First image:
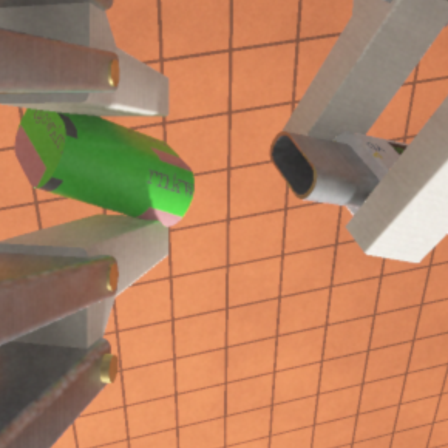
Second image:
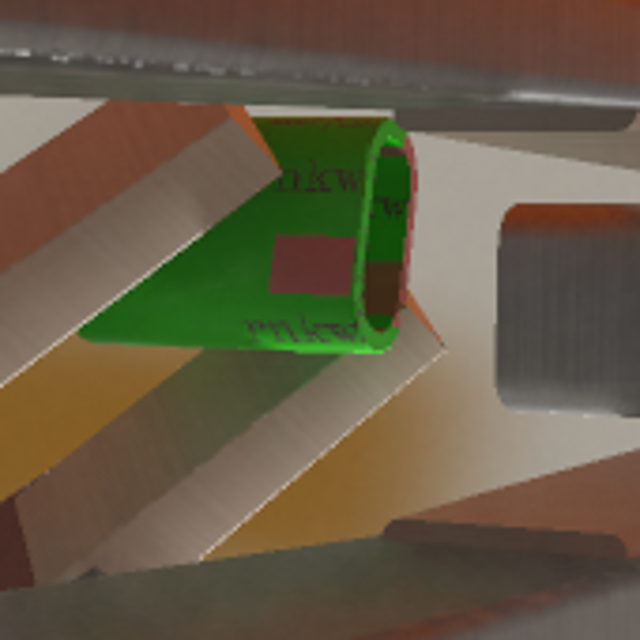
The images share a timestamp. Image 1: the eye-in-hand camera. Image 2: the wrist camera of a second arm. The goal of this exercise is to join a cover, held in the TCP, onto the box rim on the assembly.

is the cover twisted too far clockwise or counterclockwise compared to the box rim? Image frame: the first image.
counterclockwise
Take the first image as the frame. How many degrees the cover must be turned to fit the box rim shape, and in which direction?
12° clockwise
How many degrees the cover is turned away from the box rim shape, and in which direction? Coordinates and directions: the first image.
12° counterclockwise
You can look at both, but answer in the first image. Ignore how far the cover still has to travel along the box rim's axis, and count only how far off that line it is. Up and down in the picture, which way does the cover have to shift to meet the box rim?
Up
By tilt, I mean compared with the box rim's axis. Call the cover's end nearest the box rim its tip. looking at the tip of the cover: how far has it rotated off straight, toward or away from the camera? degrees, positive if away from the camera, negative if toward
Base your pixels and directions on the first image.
+6°
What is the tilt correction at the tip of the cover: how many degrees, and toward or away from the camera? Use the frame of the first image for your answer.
6° toward the camera
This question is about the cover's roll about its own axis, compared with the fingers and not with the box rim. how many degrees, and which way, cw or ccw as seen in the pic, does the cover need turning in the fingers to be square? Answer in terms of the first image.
27° ccw
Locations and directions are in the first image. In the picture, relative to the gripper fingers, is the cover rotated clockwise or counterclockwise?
It's rotated clockwise.
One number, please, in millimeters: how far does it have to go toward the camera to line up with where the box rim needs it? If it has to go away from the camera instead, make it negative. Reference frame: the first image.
+14.7 mm
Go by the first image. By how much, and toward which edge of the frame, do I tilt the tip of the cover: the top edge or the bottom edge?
9° toward the top edge
